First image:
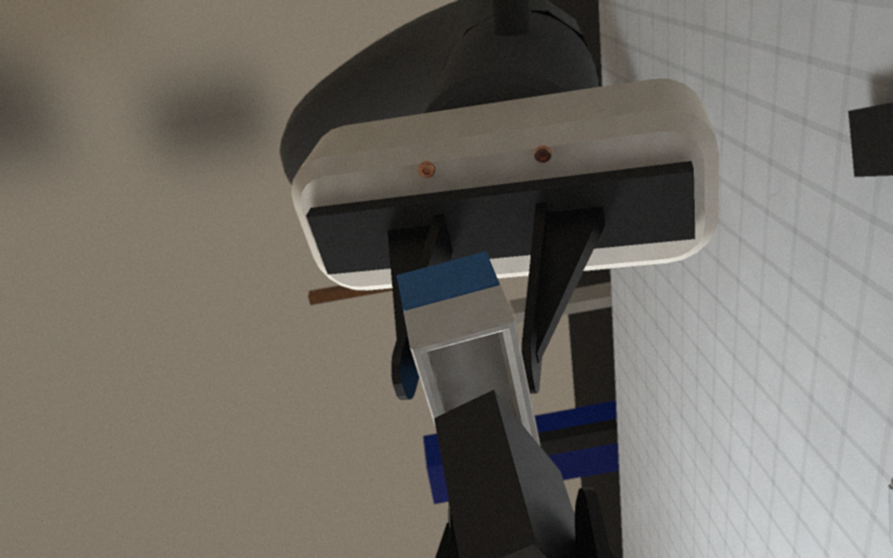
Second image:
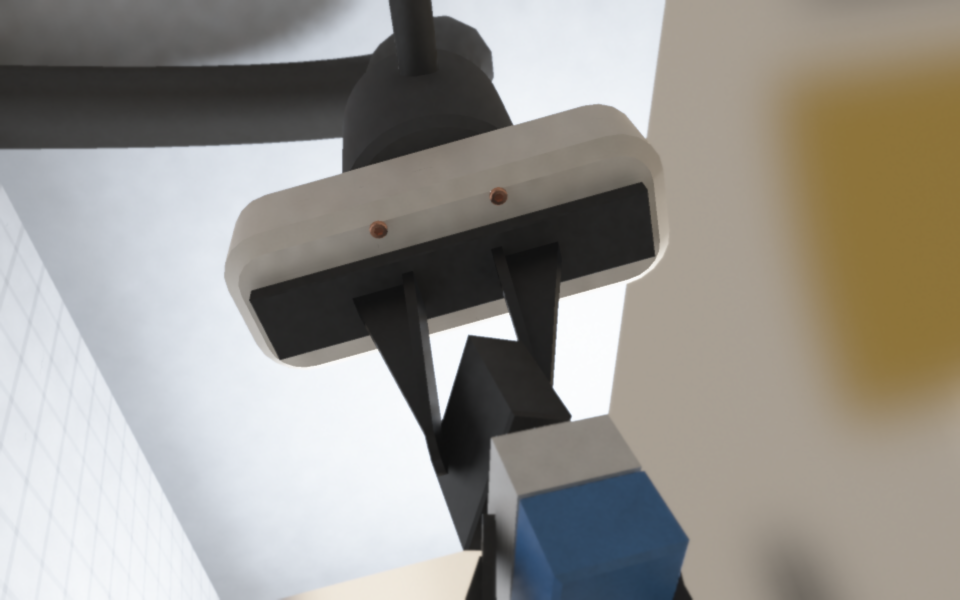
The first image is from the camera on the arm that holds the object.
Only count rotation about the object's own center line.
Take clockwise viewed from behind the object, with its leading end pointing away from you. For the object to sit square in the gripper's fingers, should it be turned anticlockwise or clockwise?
Clockwise
